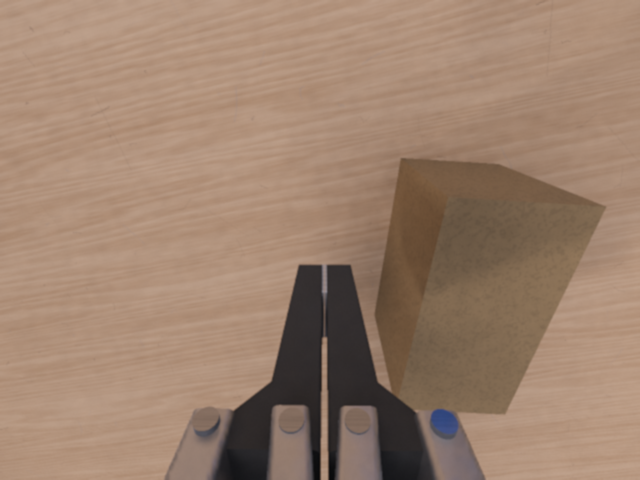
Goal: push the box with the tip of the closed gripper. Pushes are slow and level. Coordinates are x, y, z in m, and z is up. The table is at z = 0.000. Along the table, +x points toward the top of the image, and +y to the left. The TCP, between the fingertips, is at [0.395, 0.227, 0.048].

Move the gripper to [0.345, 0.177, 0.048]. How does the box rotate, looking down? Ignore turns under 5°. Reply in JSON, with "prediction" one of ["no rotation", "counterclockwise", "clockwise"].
{"prediction": "counterclockwise"}

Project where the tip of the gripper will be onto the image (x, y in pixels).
[436, 383]

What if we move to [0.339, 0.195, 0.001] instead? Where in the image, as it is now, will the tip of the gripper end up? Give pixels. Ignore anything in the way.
[378, 321]

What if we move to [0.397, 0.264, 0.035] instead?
[233, 262]

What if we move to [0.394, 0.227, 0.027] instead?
[324, 260]
